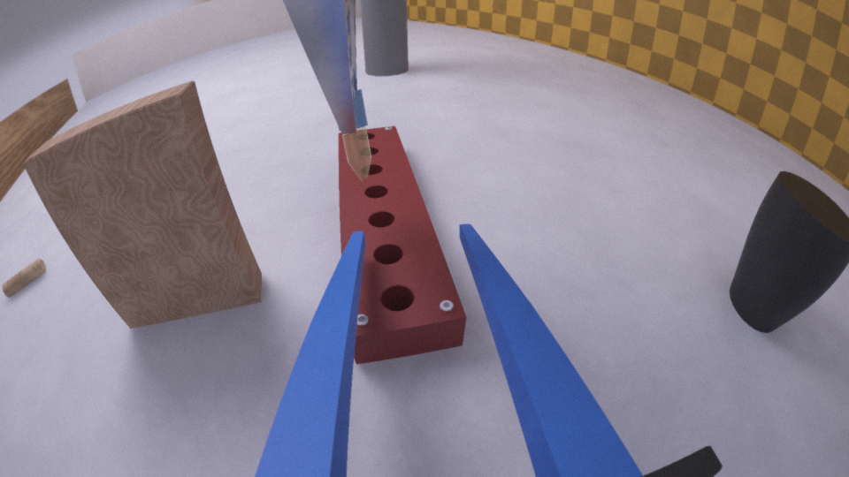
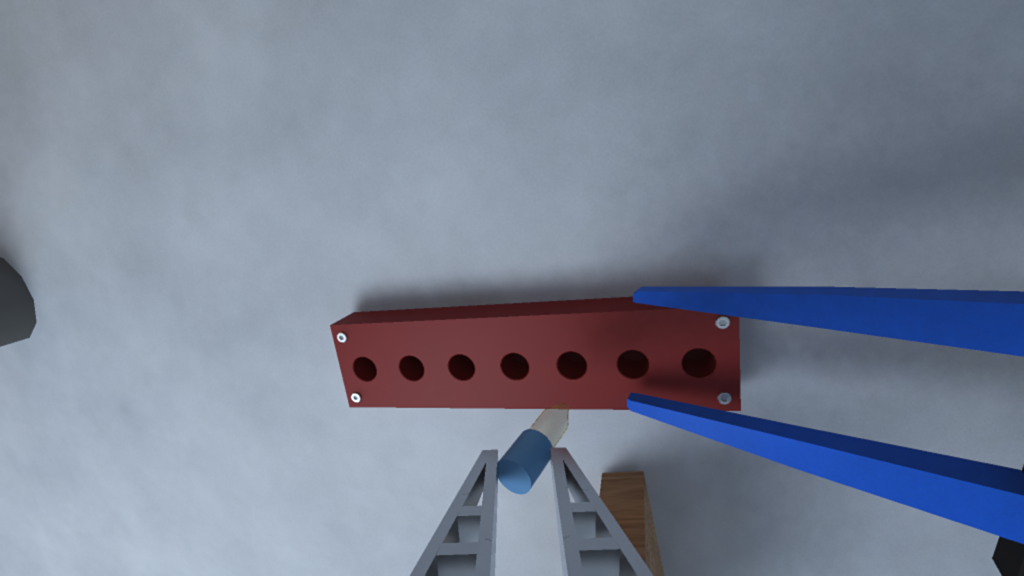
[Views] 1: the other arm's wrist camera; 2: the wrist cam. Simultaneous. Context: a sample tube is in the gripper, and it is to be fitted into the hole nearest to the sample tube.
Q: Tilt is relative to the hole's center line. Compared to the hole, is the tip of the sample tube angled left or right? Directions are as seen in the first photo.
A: Right.

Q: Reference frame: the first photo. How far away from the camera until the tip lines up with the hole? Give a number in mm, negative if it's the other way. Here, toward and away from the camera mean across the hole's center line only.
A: 0

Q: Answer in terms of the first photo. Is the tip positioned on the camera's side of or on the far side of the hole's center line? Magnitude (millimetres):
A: 0 mm

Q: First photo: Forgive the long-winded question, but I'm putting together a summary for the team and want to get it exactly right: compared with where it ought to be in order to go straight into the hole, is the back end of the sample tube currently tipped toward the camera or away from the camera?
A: Away

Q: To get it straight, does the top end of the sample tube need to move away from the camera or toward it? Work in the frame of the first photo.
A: Toward
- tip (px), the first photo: (363, 180)
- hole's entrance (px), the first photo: (381, 218)
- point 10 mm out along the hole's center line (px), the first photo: (379, 200)
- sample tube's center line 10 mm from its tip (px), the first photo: (359, 157)
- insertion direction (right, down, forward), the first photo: [0.01, 0.76, 0.65]
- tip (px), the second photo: (565, 405)
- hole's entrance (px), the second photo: (571, 365)
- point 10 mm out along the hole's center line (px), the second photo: (568, 377)
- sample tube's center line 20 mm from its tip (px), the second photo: (539, 441)
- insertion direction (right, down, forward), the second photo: [0.25, -0.26, 0.93]
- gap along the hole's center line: 21 mm
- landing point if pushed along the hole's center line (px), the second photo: (573, 378)
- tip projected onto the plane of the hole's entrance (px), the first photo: (369, 220)
